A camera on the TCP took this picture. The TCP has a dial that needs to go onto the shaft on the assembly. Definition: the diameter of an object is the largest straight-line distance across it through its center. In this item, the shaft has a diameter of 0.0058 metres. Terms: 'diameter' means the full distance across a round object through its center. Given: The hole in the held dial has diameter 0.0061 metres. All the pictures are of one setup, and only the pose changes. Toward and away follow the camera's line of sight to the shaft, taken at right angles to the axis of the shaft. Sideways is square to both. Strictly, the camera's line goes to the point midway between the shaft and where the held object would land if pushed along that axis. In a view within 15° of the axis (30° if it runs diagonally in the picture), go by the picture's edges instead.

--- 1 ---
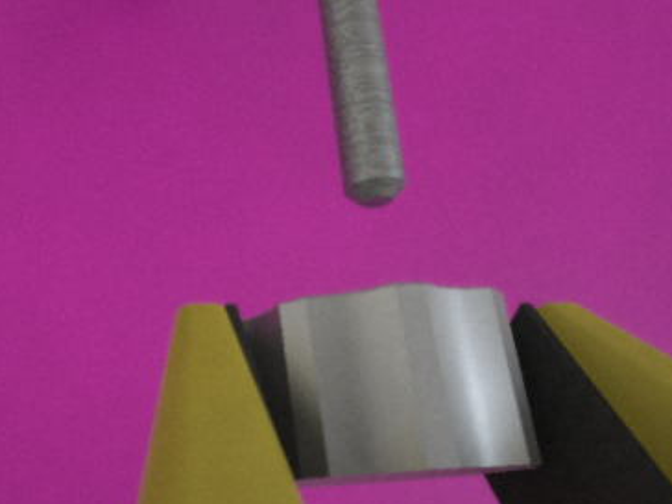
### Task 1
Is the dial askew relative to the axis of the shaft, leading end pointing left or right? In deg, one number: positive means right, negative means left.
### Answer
-2
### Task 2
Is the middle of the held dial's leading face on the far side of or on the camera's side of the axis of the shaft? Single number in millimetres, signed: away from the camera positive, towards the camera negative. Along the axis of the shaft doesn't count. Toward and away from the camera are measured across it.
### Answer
0.6
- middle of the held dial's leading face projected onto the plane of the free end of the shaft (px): (340, 210)

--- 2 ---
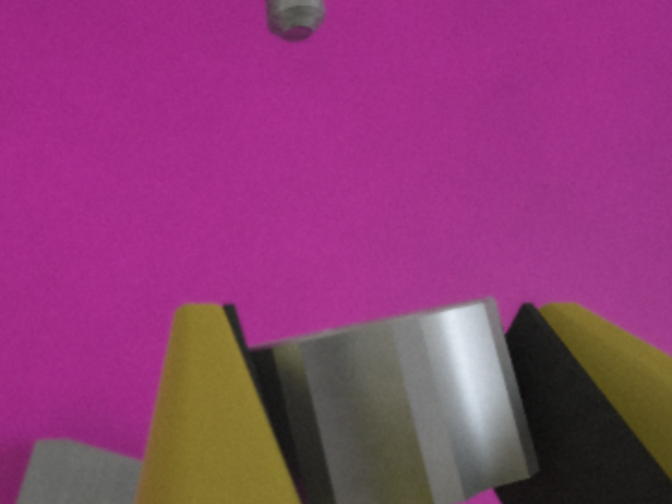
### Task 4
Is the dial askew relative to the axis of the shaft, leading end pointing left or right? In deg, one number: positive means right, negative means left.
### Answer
-7
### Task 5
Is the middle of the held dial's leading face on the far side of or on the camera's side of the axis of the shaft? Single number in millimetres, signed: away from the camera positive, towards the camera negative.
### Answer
0.7
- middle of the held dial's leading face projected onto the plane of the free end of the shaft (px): (314, 34)

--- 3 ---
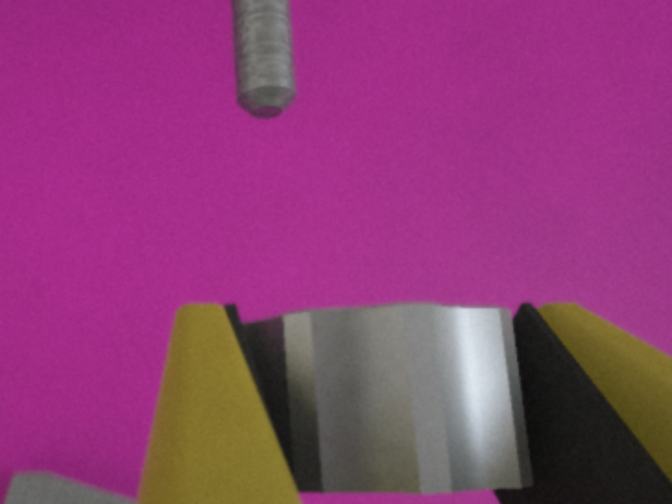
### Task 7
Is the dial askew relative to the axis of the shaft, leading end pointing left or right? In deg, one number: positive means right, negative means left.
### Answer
0
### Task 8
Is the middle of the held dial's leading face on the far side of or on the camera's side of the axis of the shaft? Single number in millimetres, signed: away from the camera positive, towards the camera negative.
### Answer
2.6
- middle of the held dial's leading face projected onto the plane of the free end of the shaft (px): (340, 114)

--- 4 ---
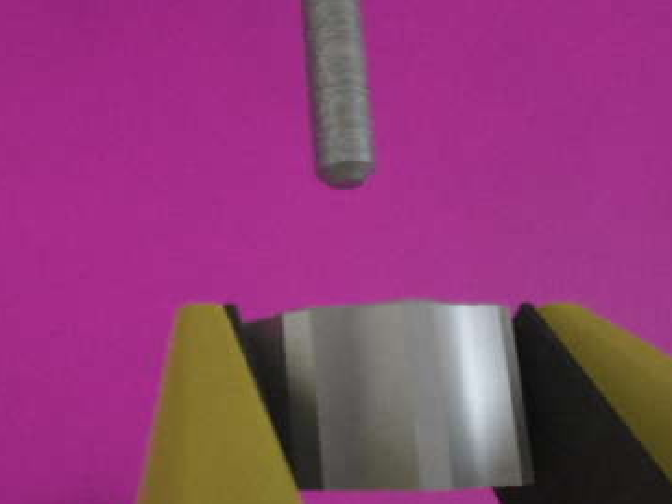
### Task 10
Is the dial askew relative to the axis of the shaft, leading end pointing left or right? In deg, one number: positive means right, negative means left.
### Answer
0
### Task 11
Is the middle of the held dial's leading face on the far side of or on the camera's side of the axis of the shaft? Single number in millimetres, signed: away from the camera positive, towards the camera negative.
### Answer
0.1
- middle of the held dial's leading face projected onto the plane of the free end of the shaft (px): (345, 185)

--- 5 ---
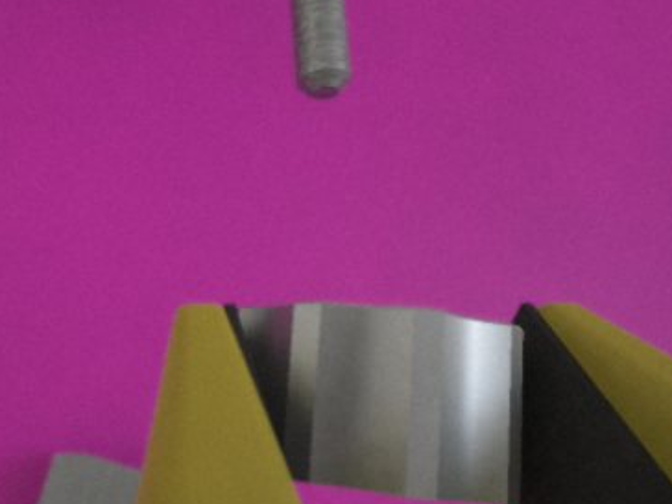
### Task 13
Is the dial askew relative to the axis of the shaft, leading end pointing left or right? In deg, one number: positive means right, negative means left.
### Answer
8
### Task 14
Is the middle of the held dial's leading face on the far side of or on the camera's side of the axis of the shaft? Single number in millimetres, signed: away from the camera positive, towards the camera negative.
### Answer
-4.9
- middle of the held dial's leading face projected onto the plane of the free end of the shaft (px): (344, 68)

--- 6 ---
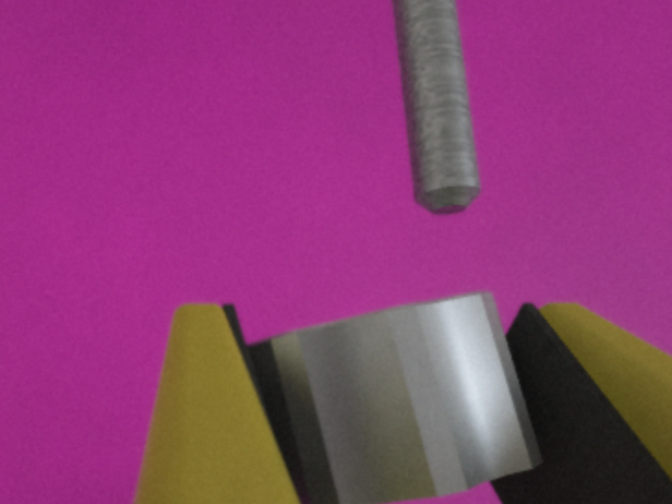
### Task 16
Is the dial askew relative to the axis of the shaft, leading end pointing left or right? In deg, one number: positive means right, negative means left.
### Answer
-9
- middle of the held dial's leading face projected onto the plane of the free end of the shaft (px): (335, 219)

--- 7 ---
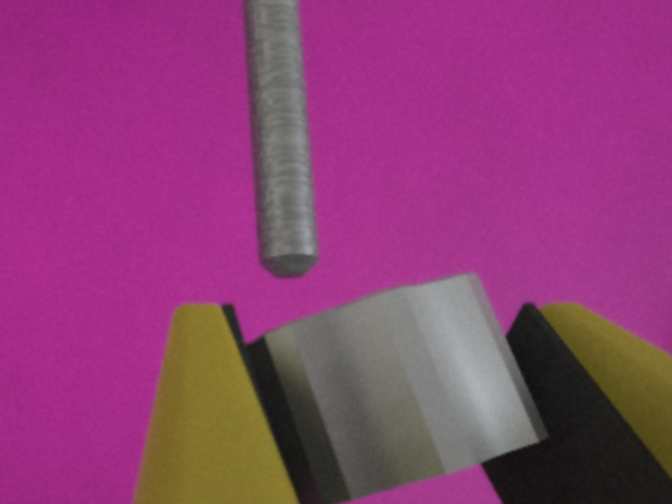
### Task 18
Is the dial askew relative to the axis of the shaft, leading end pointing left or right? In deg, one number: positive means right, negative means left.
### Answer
-15
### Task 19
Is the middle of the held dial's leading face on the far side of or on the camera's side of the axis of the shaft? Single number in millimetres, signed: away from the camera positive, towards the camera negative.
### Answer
-0.1
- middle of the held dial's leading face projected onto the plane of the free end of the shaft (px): (333, 271)
